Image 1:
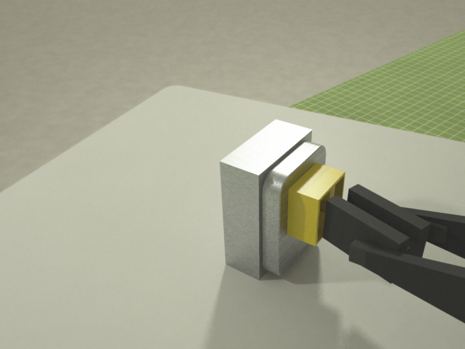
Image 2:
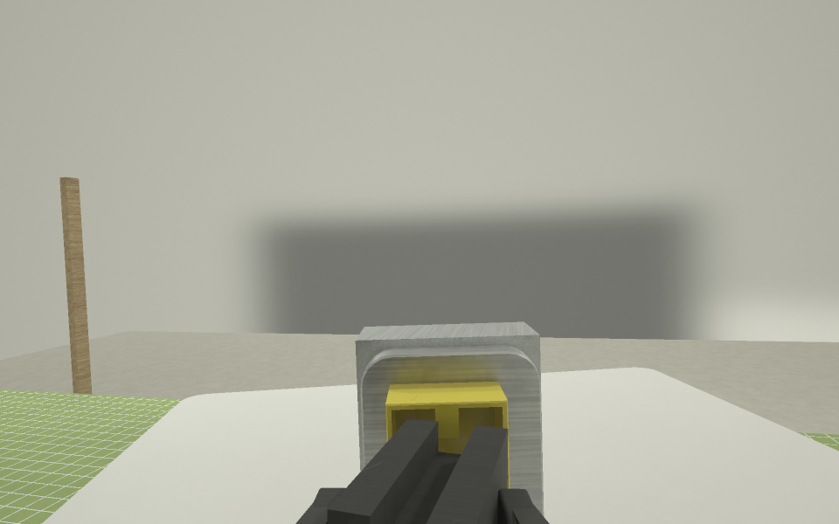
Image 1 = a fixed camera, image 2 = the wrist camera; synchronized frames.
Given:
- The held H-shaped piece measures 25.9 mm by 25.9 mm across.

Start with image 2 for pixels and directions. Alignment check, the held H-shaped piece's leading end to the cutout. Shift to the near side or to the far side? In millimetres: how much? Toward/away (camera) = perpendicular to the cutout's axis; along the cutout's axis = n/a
0.5 mm to the near side
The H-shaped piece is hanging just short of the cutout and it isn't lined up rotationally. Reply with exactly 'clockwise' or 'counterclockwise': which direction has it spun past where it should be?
clockwise
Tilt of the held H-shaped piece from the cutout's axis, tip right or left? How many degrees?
16.1° right
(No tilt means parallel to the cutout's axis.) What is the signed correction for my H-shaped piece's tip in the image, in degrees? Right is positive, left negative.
-16.1°
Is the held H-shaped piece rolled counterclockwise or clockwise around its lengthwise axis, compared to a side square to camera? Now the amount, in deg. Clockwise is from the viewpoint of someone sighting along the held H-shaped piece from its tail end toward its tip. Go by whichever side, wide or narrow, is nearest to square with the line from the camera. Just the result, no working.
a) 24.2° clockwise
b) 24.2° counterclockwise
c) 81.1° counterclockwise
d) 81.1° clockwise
b
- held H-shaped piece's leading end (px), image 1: x=340, y=210
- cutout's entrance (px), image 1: x=330, y=208
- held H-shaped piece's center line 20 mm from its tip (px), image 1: x=368, y=227
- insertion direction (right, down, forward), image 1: [-0.81, -0.30, 0.50]
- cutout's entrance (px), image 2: x=448, y=462
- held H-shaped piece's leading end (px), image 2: x=456, y=472
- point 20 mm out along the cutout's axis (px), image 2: x=452, y=501
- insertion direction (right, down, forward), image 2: [0.01, -0.04, 1.00]
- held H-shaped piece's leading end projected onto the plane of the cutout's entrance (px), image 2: x=455, y=464
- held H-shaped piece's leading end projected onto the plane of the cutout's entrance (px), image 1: x=332, y=207
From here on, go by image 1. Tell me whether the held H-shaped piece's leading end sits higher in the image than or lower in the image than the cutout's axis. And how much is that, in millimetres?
0.9 mm higher
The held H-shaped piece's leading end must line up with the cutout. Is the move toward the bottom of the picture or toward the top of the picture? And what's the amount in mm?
0.9 mm down
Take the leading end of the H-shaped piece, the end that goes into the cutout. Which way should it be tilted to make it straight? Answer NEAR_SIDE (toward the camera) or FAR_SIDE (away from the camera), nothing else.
NEAR_SIDE
